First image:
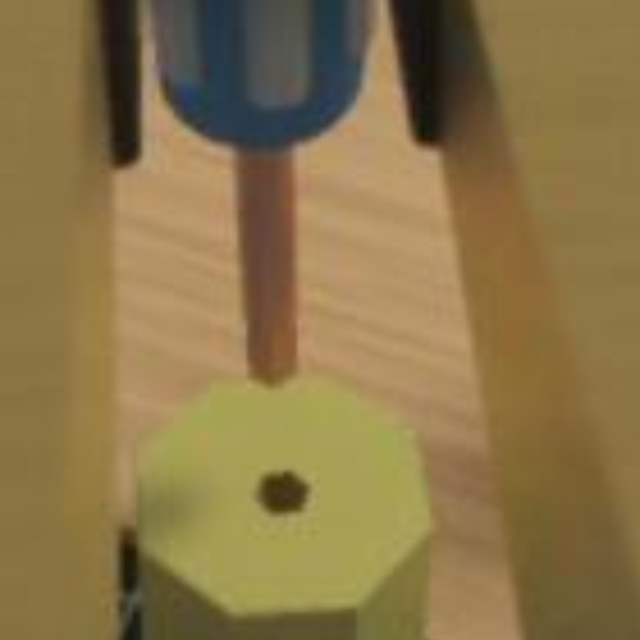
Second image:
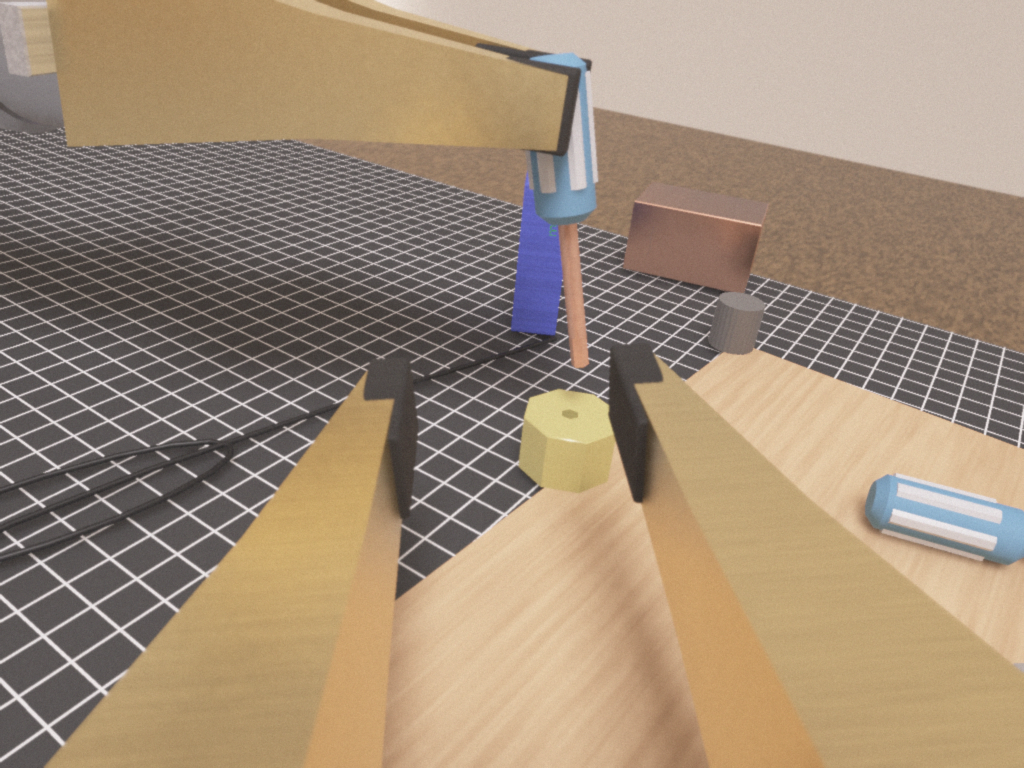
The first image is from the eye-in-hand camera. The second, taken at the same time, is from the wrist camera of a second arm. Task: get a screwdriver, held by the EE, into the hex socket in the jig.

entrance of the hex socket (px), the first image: x=281, y=492
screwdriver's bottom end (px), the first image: x=272, y=365
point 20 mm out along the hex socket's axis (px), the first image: x=283, y=356
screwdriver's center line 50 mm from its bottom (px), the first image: x=260, y=56
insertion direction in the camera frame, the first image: [0.00, 0.84, 0.54]
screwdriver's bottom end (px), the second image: x=580, y=364
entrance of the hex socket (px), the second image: x=570, y=414
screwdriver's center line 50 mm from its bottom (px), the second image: x=565, y=205
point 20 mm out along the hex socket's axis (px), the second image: x=578, y=360
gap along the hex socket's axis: 17.9 mm
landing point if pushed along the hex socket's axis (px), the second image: x=572, y=412
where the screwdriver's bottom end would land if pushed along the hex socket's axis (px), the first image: x=271, y=487
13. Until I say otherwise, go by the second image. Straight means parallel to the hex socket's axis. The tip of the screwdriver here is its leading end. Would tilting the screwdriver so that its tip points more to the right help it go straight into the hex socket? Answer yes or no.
no
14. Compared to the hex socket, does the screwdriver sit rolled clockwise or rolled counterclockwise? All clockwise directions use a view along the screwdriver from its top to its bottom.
counterclockwise
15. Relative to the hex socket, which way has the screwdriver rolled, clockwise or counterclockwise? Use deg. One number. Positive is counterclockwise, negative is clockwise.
21
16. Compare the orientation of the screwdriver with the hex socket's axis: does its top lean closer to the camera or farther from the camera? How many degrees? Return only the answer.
farther, 3 degrees
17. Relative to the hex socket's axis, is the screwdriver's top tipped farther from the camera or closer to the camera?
farther
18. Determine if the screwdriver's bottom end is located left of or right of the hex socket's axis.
right
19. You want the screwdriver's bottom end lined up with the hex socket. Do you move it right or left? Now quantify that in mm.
left, 0.8 mm
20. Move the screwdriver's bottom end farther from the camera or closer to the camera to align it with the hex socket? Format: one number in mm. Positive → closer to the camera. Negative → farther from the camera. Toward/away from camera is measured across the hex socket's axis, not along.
1.0
